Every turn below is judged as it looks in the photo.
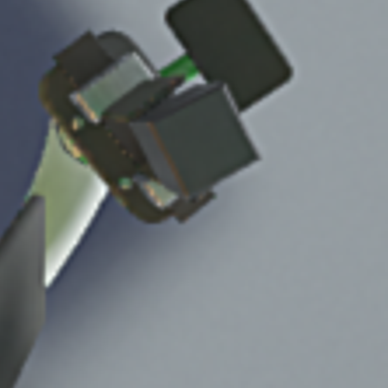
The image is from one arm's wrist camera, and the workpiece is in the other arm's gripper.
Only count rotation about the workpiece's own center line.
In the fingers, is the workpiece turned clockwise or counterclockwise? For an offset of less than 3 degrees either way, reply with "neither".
Clockwise
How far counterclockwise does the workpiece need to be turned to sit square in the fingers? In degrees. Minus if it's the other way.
10
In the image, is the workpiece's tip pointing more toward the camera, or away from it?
Toward
